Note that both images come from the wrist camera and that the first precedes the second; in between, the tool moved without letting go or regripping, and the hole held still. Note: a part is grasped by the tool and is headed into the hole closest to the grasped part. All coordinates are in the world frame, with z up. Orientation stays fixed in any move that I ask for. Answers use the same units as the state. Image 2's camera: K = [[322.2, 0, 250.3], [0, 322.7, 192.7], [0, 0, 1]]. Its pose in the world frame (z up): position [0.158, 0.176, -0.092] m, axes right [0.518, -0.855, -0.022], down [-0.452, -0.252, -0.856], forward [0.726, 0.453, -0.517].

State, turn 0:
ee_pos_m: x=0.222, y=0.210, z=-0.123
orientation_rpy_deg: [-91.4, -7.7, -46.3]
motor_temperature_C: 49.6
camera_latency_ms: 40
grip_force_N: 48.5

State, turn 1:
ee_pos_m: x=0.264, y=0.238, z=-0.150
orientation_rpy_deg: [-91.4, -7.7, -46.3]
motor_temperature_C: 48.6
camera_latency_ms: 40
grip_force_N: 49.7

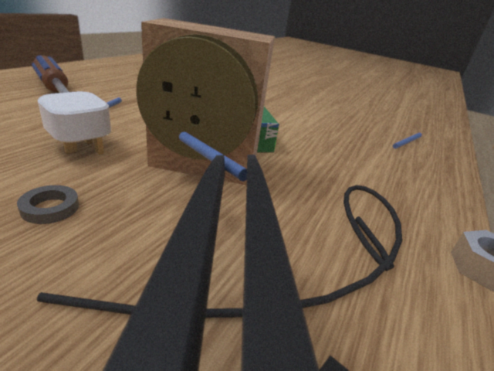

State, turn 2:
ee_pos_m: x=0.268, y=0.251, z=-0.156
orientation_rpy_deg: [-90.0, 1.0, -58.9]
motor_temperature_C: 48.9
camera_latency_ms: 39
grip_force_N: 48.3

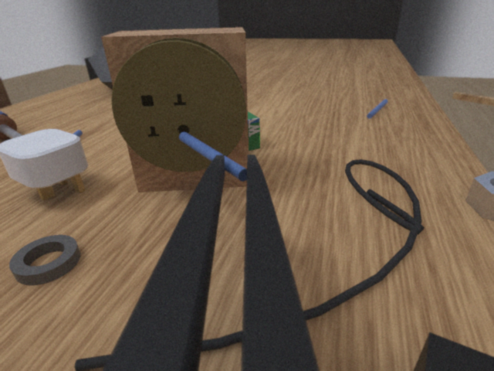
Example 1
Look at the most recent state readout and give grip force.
48.3 N
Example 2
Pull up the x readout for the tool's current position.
0.268 m
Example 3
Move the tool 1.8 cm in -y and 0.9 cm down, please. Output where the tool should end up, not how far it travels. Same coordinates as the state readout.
x=0.268, y=0.233, z=-0.165
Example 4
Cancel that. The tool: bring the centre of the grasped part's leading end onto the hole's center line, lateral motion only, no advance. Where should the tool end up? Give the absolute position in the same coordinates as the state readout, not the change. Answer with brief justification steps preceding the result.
Now at x=0.268, y=0.251, z=-0.156
Move by x=0.000, y=0.000, z=0.003
x: 0.268 + 0.000 = 0.268
y: 0.251 + 0.000 = 0.251
z: -0.156 + 0.003 = -0.153
So: x=0.268, y=0.251, z=-0.153
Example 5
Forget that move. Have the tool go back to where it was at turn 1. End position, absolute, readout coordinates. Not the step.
x=0.264, y=0.238, z=-0.150
